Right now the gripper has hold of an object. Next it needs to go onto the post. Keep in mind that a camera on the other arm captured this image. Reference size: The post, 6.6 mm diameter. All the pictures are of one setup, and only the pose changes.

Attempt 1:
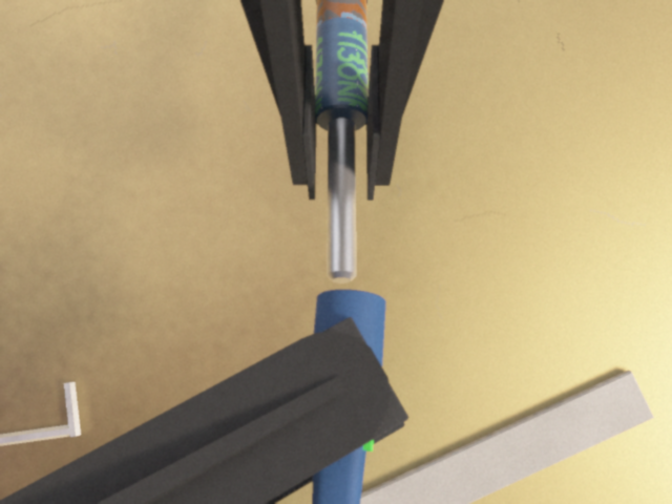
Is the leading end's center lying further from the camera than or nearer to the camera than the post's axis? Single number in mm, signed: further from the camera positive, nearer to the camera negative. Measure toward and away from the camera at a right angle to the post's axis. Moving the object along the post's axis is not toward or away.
-2
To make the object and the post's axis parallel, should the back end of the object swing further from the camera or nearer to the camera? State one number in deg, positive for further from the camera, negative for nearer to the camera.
0

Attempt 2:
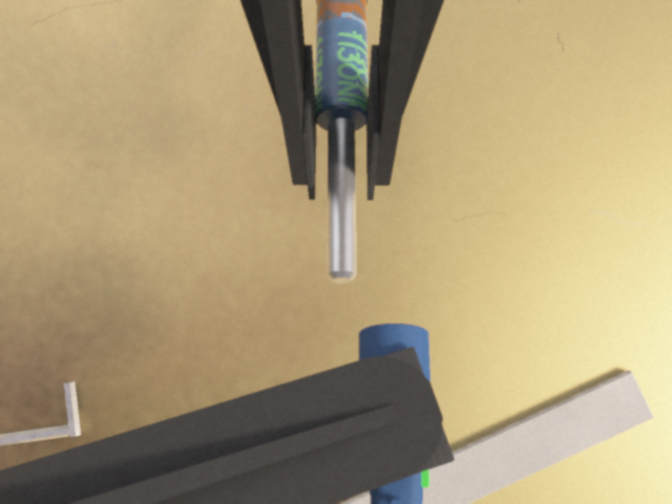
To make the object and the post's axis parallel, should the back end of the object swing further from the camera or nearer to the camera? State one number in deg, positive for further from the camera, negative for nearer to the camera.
+3

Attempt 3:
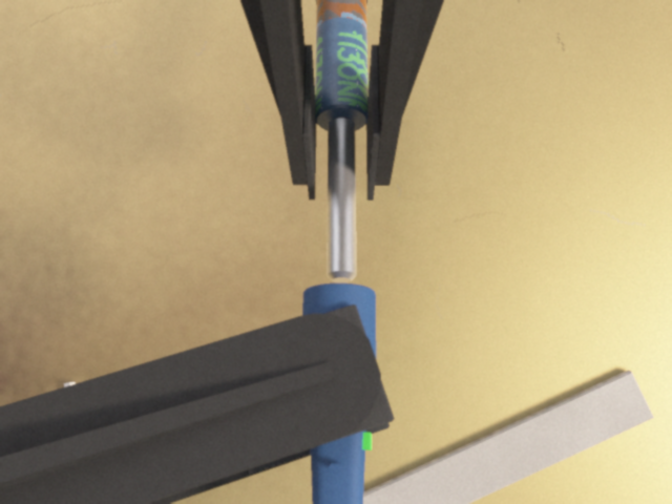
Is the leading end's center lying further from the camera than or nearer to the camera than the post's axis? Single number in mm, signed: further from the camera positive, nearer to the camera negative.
-8
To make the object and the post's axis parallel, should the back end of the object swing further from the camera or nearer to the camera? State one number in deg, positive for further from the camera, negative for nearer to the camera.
-1

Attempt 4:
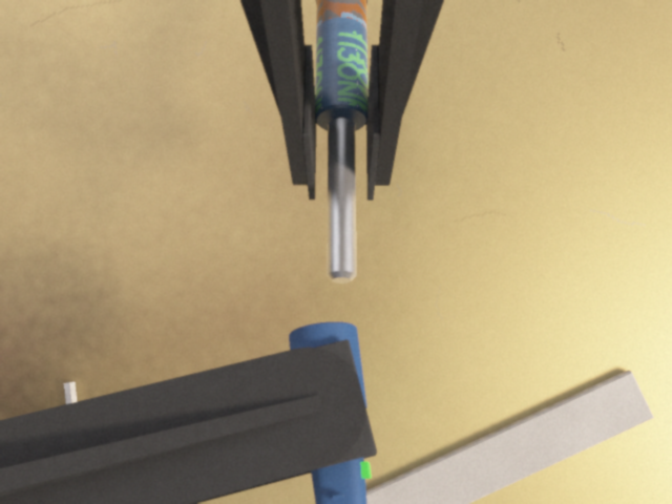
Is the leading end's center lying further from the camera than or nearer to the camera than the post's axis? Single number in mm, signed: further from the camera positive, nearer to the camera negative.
+2
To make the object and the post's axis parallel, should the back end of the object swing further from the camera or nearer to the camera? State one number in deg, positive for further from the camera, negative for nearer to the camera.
+2

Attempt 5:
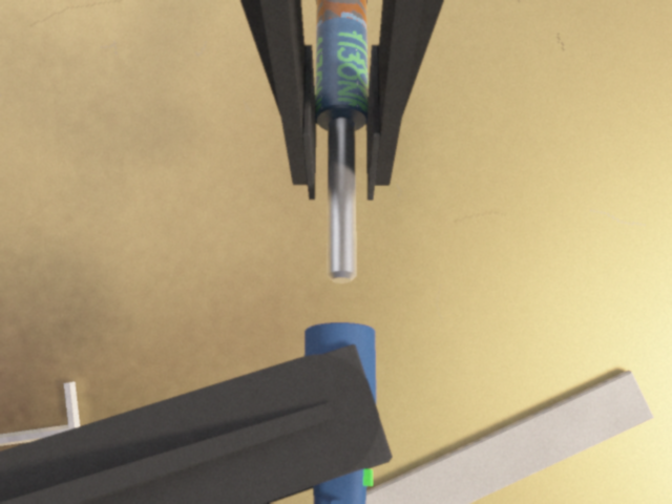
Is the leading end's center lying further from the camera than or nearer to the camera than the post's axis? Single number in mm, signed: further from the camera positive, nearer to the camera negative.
-2
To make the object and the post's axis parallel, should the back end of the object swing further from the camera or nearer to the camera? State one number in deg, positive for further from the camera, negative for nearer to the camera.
0

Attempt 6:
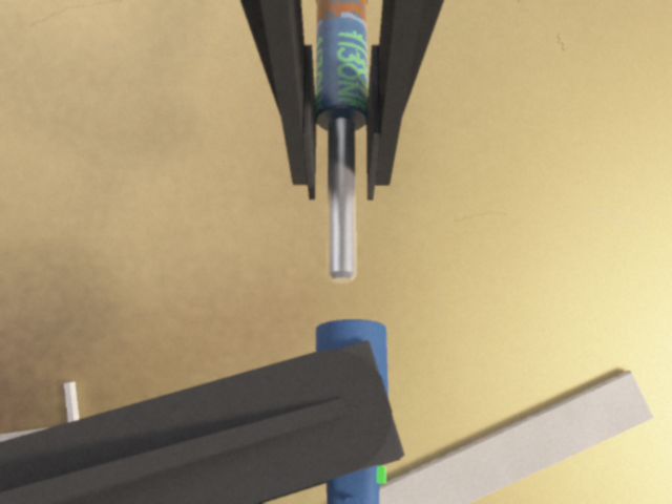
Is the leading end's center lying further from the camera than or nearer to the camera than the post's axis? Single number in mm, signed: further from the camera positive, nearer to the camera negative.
-2
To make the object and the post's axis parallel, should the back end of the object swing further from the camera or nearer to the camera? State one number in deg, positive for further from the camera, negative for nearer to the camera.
0

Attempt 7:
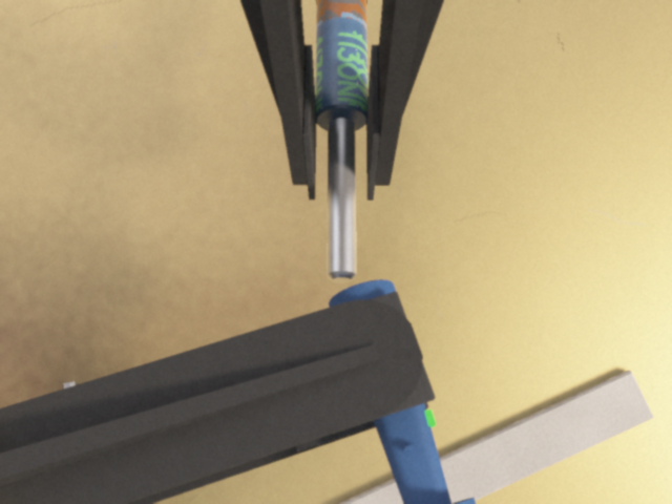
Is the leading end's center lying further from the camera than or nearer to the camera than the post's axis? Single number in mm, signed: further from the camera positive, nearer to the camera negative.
0
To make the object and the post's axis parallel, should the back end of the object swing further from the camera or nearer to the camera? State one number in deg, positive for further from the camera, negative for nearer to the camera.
+2

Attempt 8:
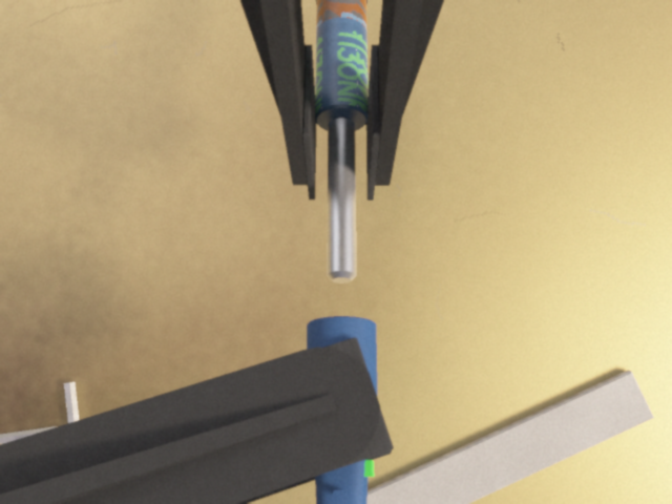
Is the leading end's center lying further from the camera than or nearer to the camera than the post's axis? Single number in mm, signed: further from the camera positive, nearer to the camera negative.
0
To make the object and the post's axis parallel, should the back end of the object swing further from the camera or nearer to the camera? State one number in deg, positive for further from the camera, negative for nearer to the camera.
0
